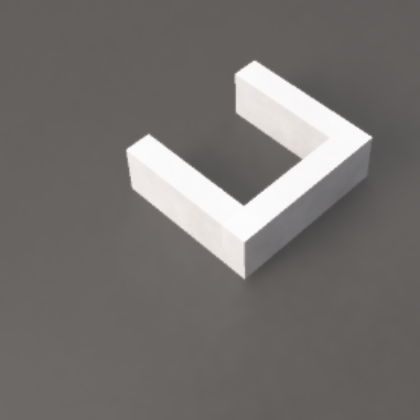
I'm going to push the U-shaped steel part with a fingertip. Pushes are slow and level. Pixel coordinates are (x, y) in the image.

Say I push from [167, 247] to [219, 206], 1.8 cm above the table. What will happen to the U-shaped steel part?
It slides along with almost no turn.
